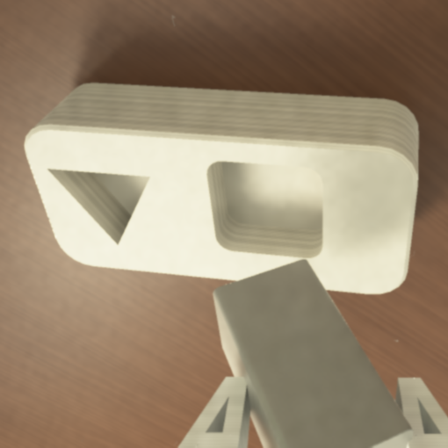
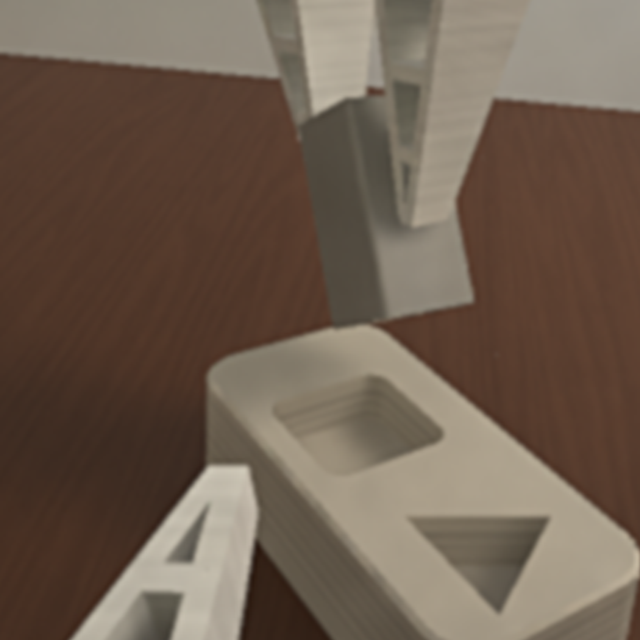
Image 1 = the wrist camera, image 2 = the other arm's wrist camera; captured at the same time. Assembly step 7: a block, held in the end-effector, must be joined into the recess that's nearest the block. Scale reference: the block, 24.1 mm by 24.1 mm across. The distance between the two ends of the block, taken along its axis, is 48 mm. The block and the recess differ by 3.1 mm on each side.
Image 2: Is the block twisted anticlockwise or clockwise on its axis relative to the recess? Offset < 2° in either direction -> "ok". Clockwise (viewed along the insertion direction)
ok

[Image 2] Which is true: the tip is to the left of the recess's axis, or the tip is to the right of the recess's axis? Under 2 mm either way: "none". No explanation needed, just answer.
right

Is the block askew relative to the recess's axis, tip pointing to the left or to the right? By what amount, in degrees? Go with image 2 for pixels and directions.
15° right

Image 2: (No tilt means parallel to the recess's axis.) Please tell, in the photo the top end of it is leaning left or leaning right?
left

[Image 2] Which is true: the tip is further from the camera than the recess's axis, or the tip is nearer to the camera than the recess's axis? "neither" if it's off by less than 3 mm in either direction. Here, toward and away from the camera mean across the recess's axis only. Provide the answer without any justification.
further

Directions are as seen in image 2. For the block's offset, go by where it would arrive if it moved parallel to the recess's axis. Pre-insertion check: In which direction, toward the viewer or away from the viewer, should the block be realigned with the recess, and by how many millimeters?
Toward the viewer, 10 mm

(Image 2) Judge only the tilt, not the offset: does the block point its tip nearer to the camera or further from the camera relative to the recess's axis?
nearer

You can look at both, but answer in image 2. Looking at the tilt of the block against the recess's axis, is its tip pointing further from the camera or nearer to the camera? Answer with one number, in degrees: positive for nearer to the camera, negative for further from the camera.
30

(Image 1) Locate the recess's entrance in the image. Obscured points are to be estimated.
(266, 212)

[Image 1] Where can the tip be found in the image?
(264, 305)

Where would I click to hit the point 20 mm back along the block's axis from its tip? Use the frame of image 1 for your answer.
(296, 368)

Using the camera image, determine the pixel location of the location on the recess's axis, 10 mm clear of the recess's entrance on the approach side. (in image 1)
(257, 236)

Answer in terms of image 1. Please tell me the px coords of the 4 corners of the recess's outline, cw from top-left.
(204, 159), (322, 168), (322, 259), (217, 249)

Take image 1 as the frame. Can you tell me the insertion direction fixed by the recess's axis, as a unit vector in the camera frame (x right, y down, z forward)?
[0.16, -0.60, 0.79]

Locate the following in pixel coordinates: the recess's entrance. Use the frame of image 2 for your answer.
(357, 421)

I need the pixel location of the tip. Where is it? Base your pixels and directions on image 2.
(403, 316)

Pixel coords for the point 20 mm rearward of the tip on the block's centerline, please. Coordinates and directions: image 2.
(387, 229)

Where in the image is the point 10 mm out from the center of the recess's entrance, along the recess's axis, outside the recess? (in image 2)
(360, 382)

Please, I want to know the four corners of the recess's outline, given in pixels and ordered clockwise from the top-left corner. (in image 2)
(264, 405), (377, 370), (452, 437), (333, 481)

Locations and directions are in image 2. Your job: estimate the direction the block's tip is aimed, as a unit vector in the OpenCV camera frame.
[0.19, 0.97, -0.15]

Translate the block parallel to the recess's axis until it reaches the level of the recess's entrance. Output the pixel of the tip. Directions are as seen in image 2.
(396, 398)

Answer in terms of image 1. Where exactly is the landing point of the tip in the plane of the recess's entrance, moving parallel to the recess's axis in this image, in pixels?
(280, 248)
